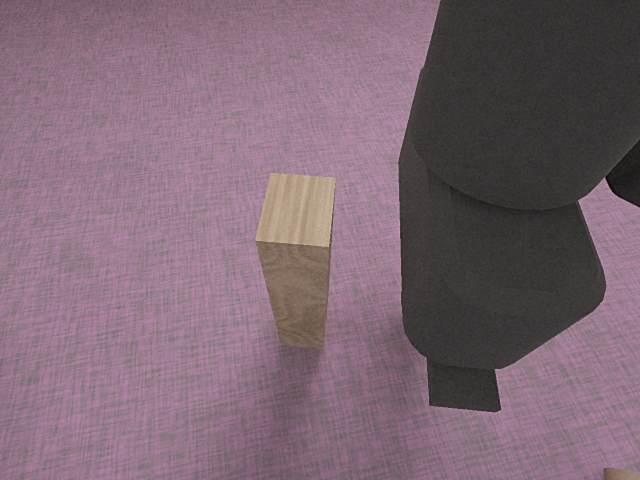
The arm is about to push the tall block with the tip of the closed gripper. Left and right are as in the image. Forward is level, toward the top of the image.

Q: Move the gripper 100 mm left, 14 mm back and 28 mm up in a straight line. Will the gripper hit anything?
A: Yes
